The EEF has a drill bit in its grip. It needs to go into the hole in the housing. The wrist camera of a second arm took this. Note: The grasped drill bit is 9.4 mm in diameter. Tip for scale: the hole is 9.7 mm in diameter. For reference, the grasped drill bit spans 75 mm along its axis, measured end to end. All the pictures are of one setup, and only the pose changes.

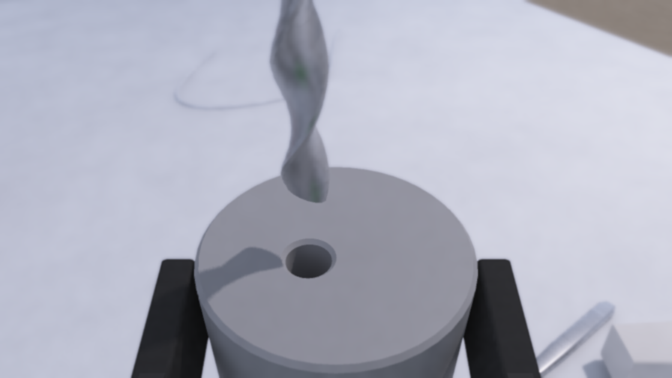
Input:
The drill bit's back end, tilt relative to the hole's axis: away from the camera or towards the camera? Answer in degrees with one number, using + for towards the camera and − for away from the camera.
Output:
6
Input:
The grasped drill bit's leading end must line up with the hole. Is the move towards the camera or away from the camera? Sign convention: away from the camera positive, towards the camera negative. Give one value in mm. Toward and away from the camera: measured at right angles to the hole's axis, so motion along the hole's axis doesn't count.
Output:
-5.3
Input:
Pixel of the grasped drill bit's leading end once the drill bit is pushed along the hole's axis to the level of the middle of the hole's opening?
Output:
(308, 239)
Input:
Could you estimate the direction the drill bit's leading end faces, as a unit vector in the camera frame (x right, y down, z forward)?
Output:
[0.00, 0.72, 0.70]

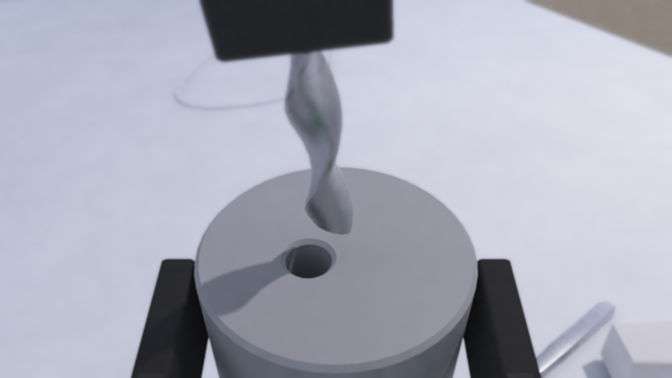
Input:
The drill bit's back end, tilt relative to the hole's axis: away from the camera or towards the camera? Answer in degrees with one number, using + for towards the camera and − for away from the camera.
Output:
6
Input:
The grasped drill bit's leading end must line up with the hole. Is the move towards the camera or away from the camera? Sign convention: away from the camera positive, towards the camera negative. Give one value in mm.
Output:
-3.4
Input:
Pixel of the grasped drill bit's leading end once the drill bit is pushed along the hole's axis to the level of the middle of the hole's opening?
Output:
(331, 245)
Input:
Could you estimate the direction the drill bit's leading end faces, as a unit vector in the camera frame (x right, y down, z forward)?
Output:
[0.10, 0.71, 0.70]

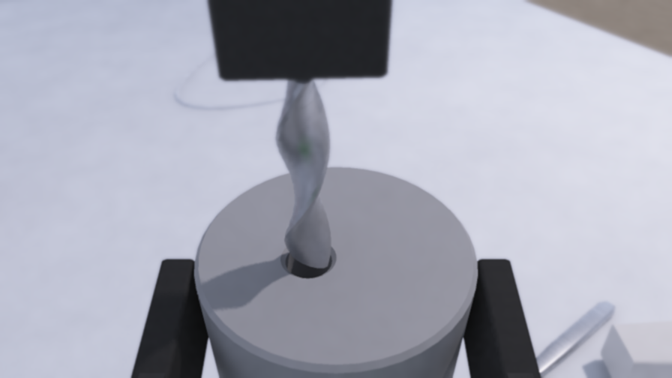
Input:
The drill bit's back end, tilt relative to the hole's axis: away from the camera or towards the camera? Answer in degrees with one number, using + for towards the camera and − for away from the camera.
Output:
0
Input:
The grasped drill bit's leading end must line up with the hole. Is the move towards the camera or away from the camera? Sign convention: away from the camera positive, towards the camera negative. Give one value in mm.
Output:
0.0
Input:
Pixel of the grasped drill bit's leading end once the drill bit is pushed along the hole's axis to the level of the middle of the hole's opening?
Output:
(308, 257)
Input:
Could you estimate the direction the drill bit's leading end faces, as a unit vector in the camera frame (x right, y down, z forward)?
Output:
[0.00, 0.79, 0.61]

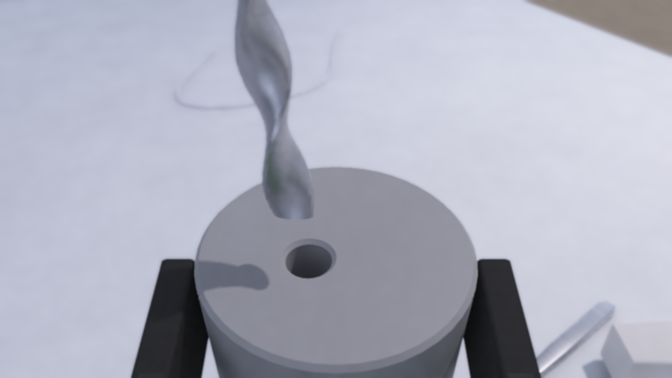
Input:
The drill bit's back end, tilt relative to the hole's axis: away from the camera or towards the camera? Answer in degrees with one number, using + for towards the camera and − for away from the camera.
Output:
-20
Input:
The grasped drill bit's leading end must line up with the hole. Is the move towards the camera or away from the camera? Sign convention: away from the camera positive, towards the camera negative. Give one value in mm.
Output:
0.1
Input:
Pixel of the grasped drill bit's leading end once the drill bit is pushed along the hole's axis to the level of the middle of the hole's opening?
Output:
(296, 258)
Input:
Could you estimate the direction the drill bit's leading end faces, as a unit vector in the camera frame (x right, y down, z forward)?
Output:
[0.15, 0.93, 0.32]

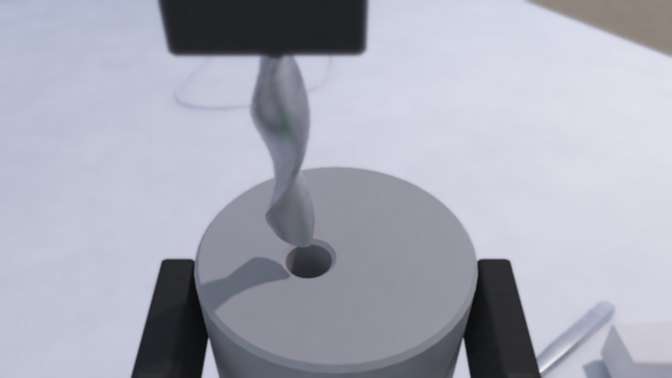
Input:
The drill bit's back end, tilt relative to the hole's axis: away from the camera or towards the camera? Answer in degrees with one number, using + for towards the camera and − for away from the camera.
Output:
6
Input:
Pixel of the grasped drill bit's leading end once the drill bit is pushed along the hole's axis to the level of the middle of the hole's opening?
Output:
(293, 258)
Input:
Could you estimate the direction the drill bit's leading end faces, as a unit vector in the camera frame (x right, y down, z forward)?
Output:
[0.00, 0.72, 0.69]
